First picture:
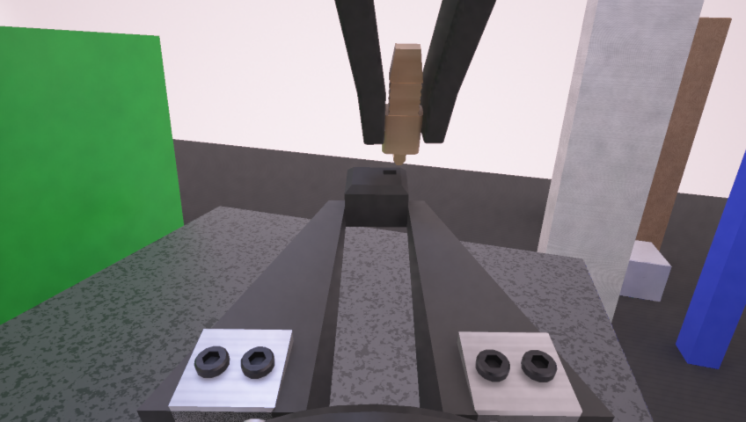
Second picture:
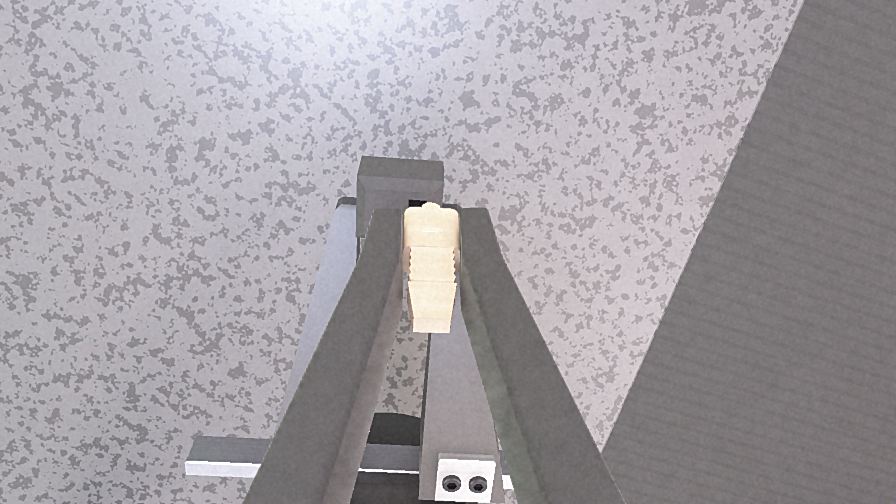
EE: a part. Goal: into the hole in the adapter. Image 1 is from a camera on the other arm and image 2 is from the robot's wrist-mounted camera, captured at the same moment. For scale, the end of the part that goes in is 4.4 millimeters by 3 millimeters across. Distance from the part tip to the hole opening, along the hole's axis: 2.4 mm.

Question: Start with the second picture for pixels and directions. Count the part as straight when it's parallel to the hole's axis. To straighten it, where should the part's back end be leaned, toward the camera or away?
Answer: It should be leaned toward the camera.
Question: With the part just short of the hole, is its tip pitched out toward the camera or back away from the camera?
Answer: Out toward the camera
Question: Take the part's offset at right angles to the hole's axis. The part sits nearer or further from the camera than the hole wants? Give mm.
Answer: Nearer, 1.6 mm.
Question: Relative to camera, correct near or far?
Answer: Far
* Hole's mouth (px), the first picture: (389, 172)
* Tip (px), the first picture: (398, 164)
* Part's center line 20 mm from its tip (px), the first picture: (402, 114)
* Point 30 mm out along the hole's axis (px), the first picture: (392, 89)
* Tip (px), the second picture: (430, 204)
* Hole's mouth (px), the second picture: (417, 206)
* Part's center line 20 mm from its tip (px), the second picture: (431, 255)
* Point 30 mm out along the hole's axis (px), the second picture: (414, 265)
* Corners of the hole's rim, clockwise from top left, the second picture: (408, 199), (427, 200), (426, 212), (408, 211)
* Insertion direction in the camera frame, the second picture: [-0.02, -0.48, 0.87]
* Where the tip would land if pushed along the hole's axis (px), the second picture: (430, 200)
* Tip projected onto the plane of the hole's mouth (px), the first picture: (398, 170)
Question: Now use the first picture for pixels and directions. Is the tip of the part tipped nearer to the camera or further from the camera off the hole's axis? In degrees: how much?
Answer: 9 degrees further
